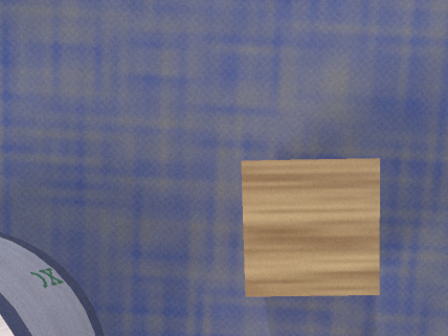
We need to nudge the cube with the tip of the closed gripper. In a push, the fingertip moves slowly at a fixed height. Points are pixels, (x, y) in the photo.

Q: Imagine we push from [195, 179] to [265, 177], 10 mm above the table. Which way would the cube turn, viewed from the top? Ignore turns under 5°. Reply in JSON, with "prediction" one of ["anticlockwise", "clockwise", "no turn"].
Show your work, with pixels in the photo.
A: In the photo, it goes mostly right.
The center of mass is at [311, 225].
The push's line passes above the center of mass.
Pushing right, above the center of mass, turns it clockwise.
Answer: {"prediction": "clockwise"}
